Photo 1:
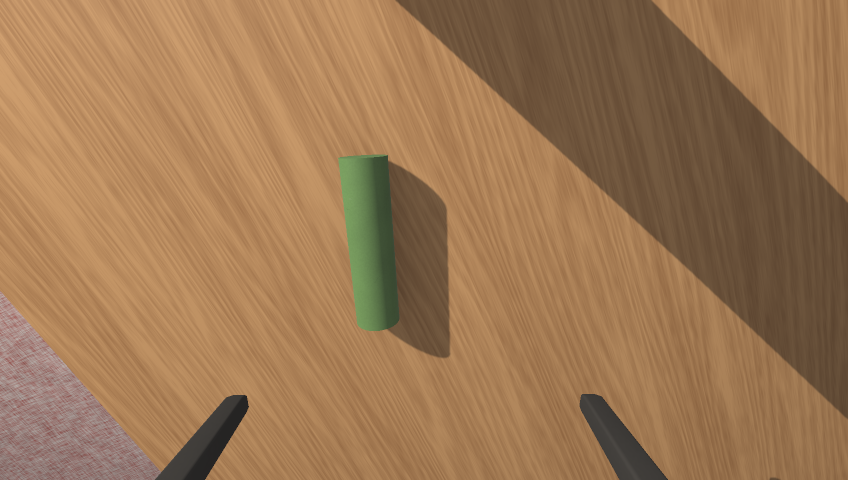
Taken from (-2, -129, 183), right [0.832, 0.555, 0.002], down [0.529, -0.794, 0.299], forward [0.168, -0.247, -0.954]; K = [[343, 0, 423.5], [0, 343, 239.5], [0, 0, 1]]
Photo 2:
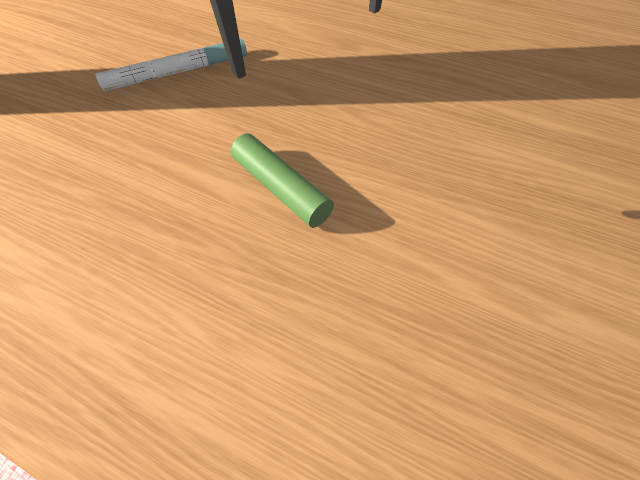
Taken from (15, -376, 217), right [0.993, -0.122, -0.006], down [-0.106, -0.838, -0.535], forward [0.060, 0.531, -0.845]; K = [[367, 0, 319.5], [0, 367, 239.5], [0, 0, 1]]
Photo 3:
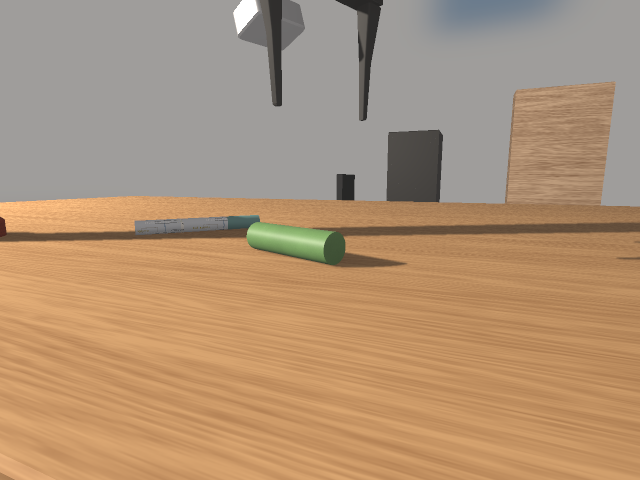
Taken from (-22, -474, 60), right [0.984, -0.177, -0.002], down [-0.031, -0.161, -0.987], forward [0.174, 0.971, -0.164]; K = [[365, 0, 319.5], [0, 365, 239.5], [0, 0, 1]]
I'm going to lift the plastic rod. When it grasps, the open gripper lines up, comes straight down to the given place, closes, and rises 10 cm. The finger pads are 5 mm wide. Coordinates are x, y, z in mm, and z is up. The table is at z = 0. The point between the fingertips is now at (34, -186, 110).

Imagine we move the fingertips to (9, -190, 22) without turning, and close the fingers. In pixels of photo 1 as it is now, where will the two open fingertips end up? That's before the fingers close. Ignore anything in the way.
(284, 252) and (458, 252)

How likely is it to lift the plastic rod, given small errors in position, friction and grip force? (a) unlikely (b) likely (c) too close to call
a
